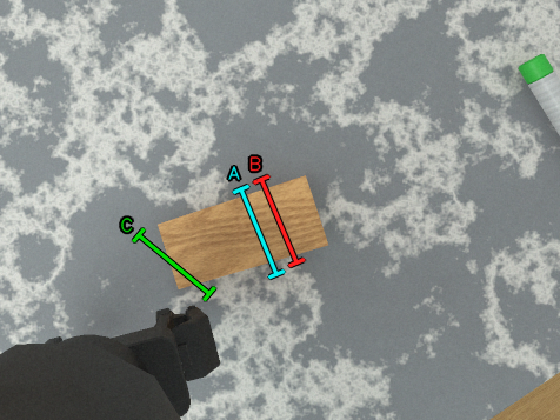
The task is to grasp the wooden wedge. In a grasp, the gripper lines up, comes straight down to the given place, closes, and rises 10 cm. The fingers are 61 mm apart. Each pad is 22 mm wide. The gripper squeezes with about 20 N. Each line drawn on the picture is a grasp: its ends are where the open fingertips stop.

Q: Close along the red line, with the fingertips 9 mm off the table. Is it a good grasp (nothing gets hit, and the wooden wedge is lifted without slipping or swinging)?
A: Yes.
